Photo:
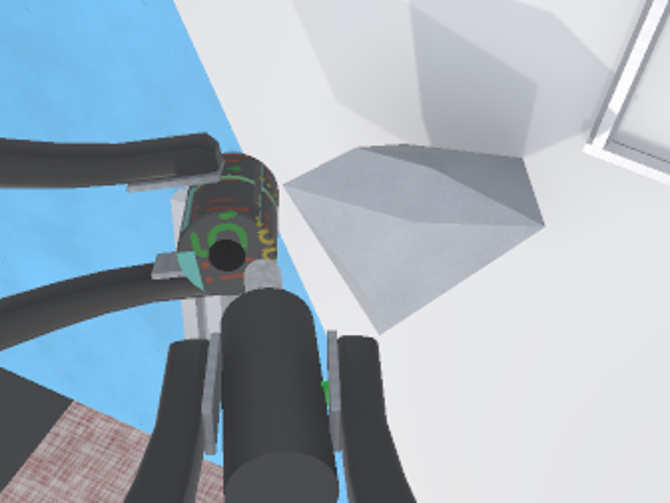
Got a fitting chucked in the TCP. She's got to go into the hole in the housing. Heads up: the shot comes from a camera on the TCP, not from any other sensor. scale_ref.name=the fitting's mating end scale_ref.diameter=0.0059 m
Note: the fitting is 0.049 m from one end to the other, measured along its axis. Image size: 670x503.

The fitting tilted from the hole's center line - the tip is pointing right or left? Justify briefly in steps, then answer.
Tip at [262, 273]
30 mm back along its center line: [273, 394]
If it were straight, that would be at [256, 392]
The difference has a component of 17.2 px right
At about 7.36 px/mm, that's 17.2 / 7.36 = 2.3 mm
Its back end leans asin(2.3 / 30) = 4° that way, so its tip points left
Final answer: Left

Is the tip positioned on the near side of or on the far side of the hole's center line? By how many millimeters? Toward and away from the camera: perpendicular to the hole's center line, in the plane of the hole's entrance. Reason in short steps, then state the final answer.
Tip at [262, 273], hole at [226, 255]
Gap along the axis ≈ 11.0 mm
Pushed straight in, it lands at [264, 238]
Its miss has a component of 19.8 px to the near side
Scale that way ≈ 5.03 px/mm
Offset = 19.8 / 5.03 = 3.9 mm
Final answer: Near side, 3.9 mm

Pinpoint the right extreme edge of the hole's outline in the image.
[245, 257]

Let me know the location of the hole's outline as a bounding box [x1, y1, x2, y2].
[208, 239, 245, 271]

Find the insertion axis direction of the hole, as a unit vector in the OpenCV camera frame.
[-0.03, -0.55, 0.84]

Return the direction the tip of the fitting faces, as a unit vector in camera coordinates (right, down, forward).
[-0.10, -0.56, 0.82]

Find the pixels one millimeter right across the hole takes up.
5.9

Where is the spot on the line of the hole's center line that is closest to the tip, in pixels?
[222, 290]

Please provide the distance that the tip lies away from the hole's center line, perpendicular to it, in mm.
7.3 mm
